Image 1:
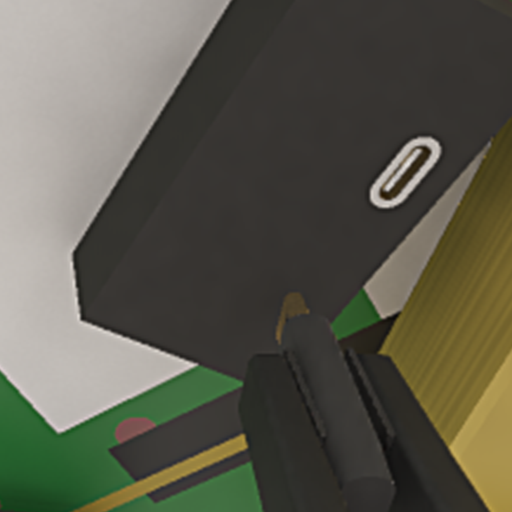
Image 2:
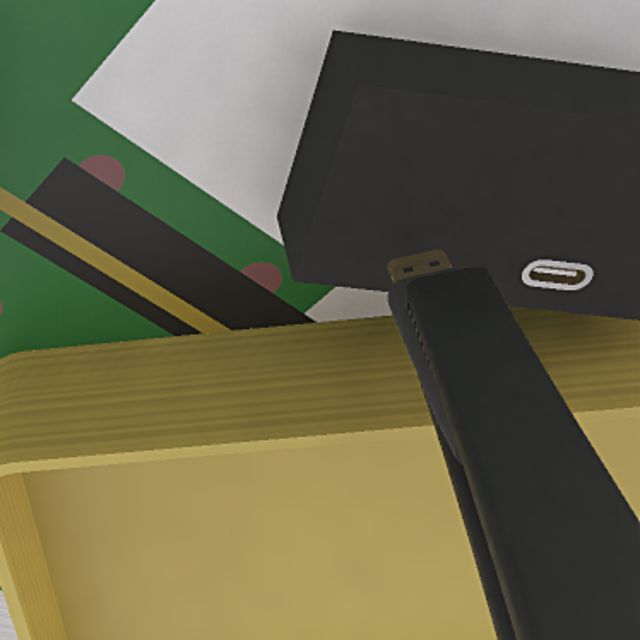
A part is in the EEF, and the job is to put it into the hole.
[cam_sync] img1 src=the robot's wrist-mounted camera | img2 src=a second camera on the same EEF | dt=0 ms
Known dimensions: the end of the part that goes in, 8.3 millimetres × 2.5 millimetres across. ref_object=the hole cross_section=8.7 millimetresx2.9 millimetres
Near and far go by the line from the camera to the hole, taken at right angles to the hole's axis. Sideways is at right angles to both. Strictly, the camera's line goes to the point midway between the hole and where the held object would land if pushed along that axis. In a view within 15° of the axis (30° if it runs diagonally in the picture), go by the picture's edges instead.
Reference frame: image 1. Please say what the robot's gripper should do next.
Swing the part's rear end 2 degrees away from the camera, pivoting on its leading end. Turn it 24 degrees clockwise, as seen from its rear end. Shift the part 21.4 mm right and 10.6 mm towards the camera. Then slide it straight in.
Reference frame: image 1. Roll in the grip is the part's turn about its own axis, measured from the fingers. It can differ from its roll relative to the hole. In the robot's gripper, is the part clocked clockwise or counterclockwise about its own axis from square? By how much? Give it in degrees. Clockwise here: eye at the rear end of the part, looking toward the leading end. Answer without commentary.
0 degrees
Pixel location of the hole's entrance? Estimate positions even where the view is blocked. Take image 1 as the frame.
(404, 173)
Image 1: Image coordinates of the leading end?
(288, 315)
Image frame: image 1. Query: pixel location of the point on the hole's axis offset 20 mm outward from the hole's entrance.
(465, 259)
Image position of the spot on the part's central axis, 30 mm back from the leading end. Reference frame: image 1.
(345, 469)
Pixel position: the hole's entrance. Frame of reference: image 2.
(557, 275)
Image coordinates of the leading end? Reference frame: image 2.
(415, 260)
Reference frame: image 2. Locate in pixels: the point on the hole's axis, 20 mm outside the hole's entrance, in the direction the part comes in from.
(614, 366)
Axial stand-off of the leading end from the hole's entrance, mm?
3.3 mm
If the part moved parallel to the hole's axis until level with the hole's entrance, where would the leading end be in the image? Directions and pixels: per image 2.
(409, 246)
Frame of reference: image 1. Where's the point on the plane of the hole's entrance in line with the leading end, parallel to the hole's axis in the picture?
(282, 301)
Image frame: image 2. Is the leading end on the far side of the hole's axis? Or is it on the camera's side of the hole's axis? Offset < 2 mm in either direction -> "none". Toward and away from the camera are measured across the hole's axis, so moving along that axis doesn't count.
camera's side
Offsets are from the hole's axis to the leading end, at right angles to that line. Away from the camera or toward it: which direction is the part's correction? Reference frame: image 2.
Away from the camera.
